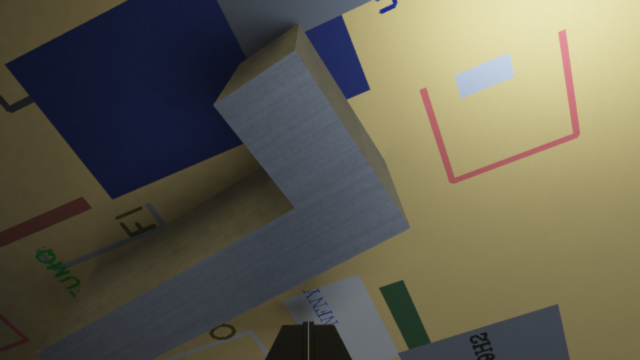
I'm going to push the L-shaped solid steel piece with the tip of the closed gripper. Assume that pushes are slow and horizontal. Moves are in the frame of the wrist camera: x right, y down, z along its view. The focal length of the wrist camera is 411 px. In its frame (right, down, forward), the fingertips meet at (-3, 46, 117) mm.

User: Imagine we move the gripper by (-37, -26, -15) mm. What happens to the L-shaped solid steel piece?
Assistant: It slides, and turns clockwise by about 25° (seen from above).

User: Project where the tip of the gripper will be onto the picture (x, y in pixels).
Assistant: (158, 258)

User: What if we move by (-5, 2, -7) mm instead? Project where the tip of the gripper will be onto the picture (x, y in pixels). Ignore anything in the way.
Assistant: (289, 356)

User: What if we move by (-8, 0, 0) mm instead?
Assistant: (279, 340)
